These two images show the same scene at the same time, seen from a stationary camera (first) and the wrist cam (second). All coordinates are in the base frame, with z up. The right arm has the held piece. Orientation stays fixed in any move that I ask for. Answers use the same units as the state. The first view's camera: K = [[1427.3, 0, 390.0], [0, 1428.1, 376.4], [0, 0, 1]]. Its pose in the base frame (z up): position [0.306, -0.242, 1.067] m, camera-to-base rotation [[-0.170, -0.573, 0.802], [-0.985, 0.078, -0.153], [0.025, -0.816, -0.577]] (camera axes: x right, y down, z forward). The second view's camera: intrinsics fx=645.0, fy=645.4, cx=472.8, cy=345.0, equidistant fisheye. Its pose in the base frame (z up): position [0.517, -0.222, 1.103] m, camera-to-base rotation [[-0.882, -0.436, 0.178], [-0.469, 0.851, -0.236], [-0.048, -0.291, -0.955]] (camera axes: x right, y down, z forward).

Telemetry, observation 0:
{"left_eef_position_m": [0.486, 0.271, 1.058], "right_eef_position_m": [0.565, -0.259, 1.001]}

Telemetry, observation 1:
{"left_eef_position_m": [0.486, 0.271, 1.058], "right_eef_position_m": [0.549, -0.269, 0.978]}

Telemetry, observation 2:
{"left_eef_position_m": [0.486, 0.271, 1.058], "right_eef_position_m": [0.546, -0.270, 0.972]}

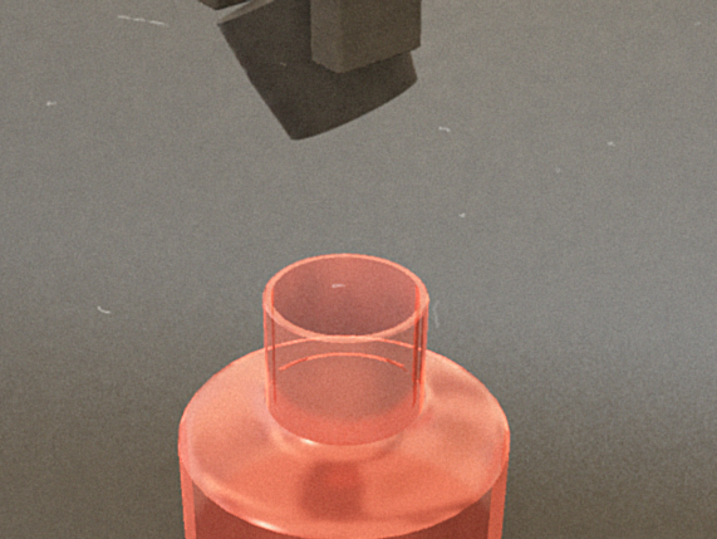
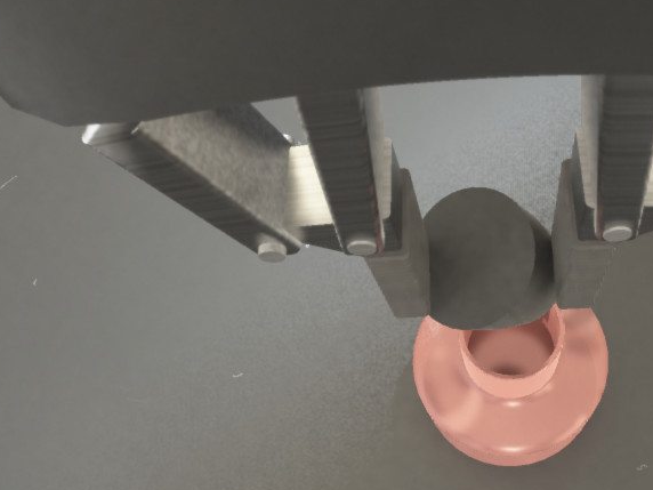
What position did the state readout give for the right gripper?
[0.546, -0.270, 0.972]
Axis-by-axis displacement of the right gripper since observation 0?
[-0.019, -0.011, -0.029]
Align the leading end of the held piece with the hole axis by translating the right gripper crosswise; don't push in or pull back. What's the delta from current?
[0.001, 0.001, 0.000]
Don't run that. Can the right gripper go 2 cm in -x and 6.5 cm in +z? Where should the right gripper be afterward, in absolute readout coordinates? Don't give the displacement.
[0.526, -0.270, 1.037]
